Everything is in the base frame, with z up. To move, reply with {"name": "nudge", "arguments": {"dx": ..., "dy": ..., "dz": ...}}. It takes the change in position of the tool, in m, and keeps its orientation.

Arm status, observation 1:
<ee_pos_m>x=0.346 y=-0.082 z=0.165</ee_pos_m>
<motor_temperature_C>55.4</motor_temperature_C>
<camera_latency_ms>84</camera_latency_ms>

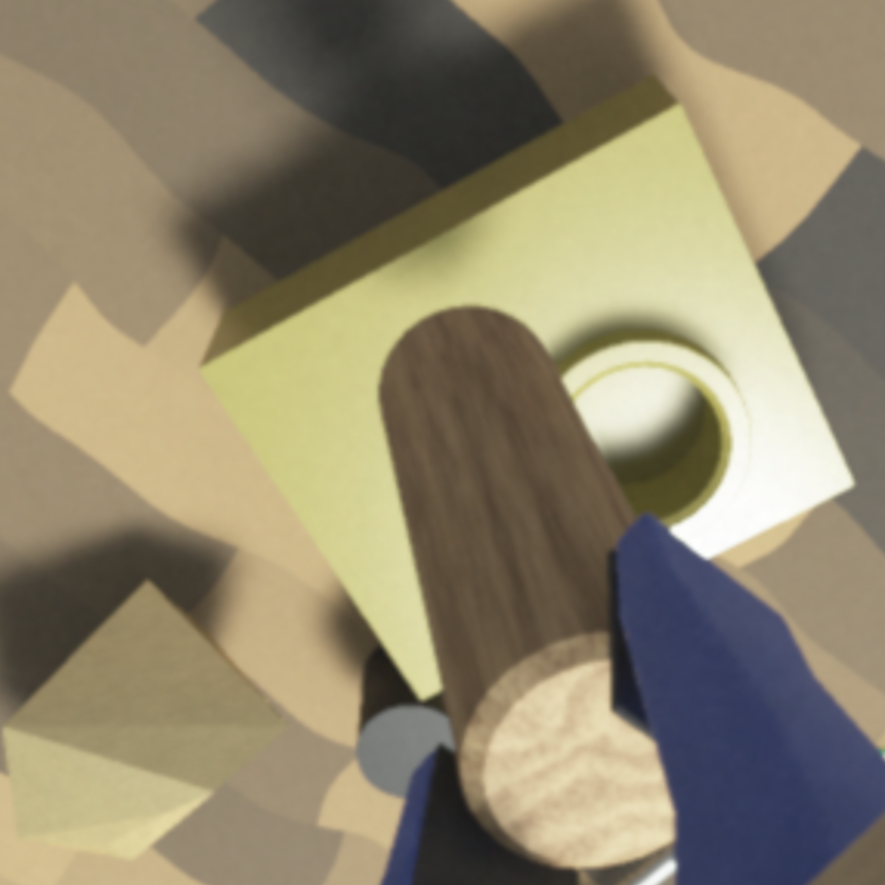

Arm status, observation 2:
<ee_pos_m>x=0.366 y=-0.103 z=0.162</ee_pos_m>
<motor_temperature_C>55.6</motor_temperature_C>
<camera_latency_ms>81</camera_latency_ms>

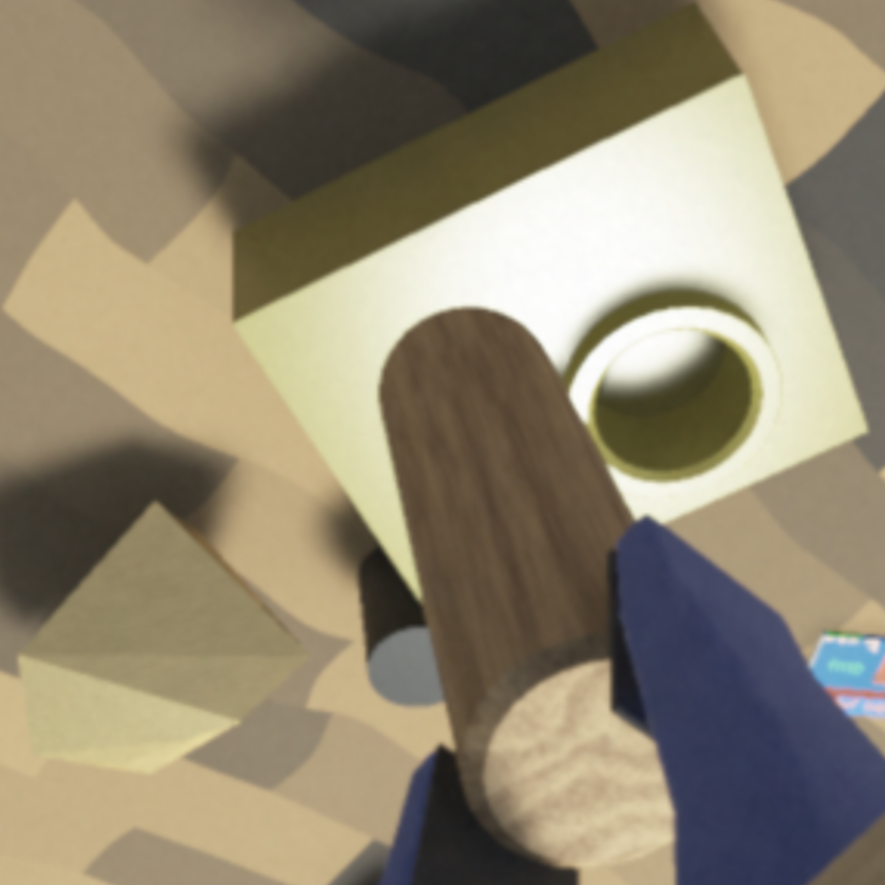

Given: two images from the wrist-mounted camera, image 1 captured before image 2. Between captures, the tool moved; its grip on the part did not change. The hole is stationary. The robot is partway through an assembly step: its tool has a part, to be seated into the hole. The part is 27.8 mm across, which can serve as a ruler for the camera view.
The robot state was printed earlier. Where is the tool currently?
x=0.366 y=-0.103 z=0.162
